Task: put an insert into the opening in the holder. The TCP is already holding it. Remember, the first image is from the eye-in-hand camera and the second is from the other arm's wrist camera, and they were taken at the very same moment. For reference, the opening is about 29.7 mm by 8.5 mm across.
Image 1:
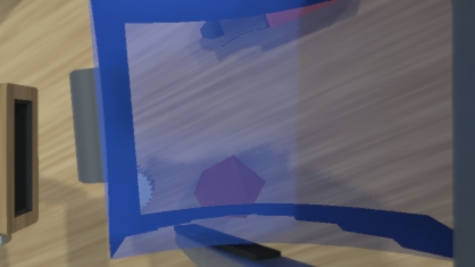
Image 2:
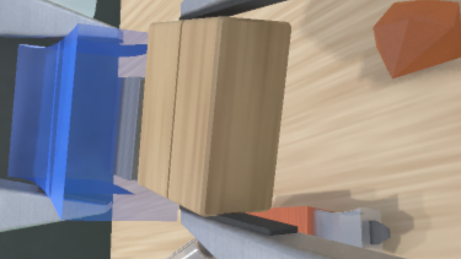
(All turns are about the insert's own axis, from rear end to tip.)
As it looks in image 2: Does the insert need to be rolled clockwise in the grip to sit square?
No
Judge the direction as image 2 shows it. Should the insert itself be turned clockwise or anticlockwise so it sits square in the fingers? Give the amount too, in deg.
3° anticlockwise
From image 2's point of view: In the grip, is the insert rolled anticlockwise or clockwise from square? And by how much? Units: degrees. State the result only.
3° clockwise
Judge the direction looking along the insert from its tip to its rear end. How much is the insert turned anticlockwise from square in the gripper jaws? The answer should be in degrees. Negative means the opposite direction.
-3
